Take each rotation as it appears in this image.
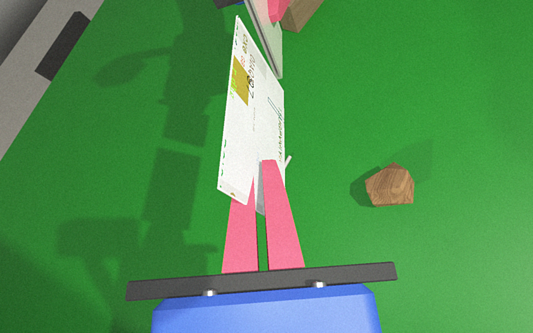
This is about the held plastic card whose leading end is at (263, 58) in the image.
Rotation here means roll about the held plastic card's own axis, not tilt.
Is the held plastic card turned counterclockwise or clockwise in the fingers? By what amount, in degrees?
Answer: Counterclockwise, 26.4 degrees
